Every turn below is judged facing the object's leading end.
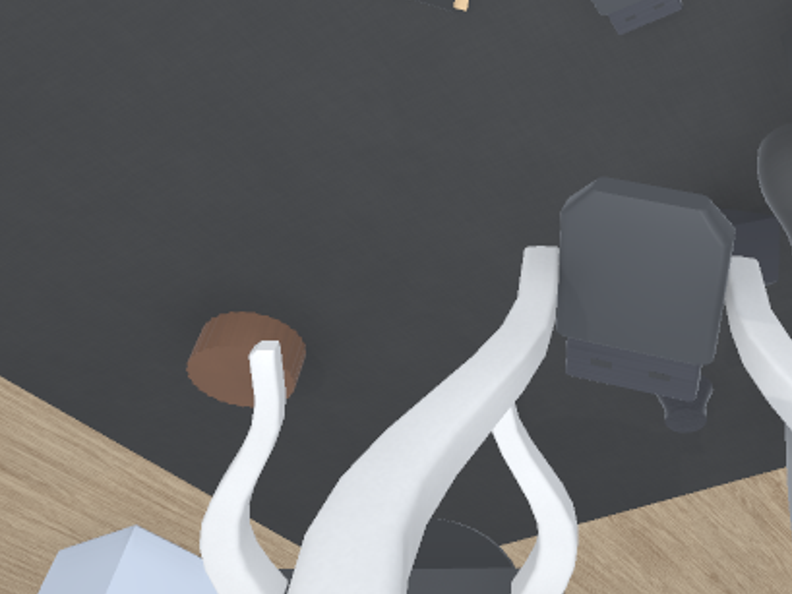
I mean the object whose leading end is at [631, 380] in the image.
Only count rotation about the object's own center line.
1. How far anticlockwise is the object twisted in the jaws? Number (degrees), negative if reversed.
15
